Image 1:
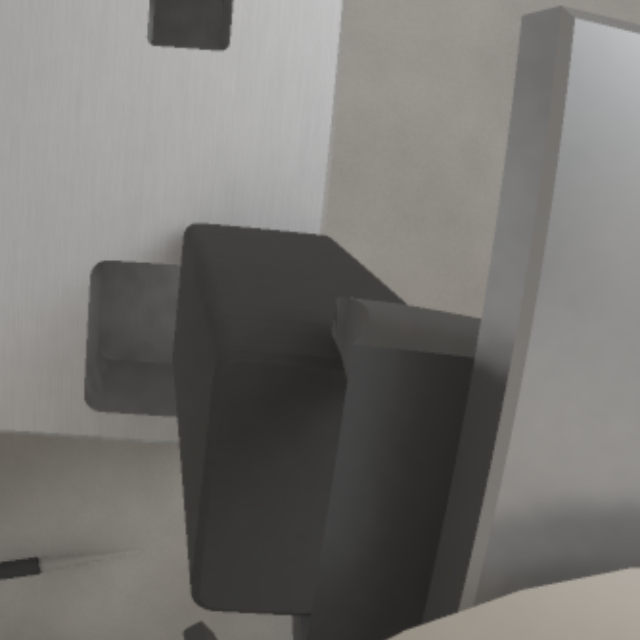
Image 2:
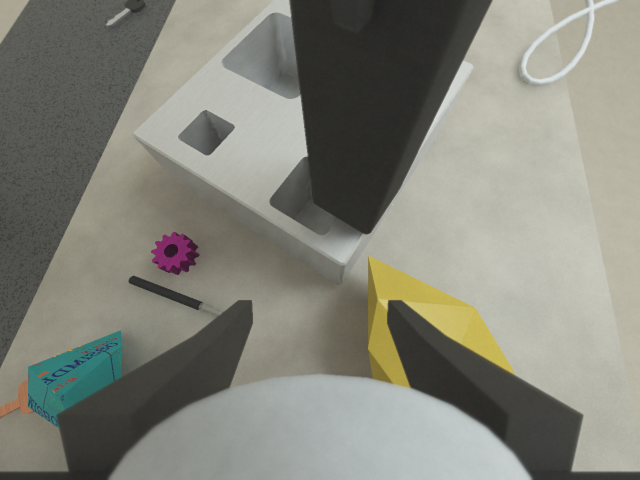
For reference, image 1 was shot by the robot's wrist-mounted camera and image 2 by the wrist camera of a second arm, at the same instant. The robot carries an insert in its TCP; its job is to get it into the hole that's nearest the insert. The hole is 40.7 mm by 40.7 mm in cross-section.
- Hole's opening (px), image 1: (165, 341)
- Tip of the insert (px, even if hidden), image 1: (253, 302)
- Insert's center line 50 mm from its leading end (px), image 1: (277, 355)
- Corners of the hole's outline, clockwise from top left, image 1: (91, 259), (250, 270), (235, 421), (83, 410)
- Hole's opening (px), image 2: (314, 193)
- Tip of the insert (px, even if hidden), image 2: (356, 193)
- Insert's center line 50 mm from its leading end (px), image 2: (368, 137)
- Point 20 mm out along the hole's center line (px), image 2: (312, 174)
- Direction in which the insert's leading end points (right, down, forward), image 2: [0.03, 0.32, 0.95]
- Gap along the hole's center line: 0.0017 m
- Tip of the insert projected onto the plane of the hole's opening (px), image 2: (356, 195)
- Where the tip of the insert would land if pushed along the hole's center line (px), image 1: (252, 301)
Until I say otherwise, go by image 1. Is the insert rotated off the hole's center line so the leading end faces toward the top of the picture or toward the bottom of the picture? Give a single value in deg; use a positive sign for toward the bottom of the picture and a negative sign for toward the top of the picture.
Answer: -1.3
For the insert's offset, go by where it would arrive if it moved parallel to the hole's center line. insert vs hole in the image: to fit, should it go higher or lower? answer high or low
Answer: low
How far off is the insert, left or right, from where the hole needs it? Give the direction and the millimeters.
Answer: 22.5 mm right
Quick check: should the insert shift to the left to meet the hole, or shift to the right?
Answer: It should shift to the left.
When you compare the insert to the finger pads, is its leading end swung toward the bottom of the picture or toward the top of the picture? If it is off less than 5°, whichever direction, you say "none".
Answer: none
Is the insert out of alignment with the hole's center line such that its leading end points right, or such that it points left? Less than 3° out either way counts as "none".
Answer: none
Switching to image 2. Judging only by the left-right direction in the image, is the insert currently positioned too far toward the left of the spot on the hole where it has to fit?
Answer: No
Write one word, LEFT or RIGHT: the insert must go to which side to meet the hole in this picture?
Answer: LEFT
